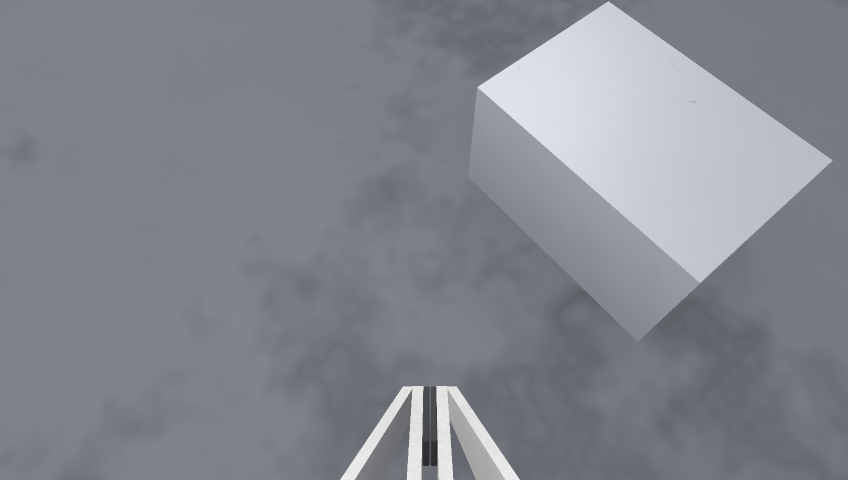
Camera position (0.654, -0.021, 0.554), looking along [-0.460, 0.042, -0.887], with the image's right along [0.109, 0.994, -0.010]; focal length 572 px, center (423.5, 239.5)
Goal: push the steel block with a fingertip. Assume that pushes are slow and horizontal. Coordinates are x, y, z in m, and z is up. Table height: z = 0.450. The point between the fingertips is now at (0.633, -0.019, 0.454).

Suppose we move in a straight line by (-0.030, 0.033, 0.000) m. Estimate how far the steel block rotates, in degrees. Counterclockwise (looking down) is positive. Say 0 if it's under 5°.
0
